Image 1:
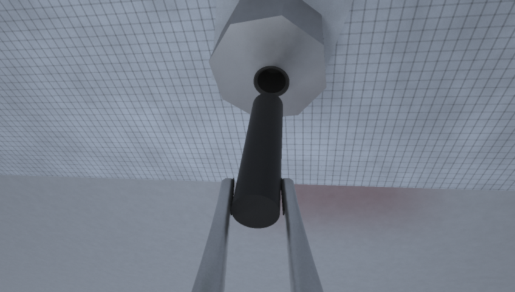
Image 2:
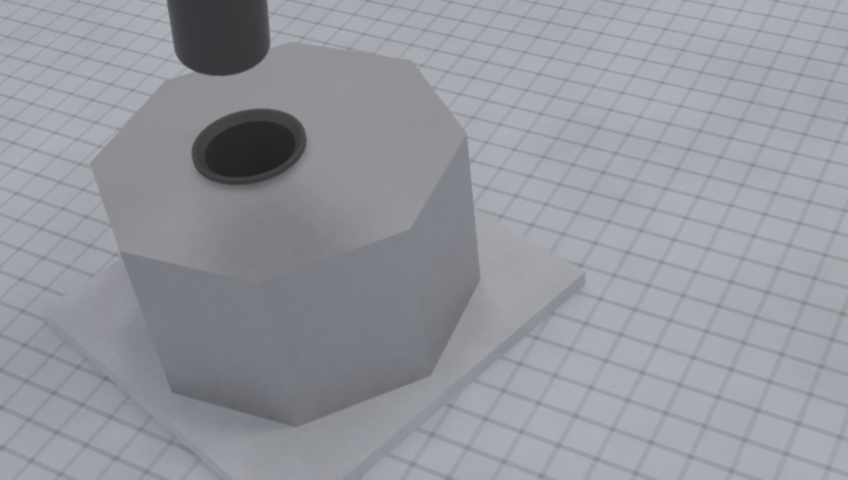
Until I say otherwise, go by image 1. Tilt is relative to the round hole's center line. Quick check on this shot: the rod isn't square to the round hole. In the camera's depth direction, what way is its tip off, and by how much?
Away from the camera, 11.3°
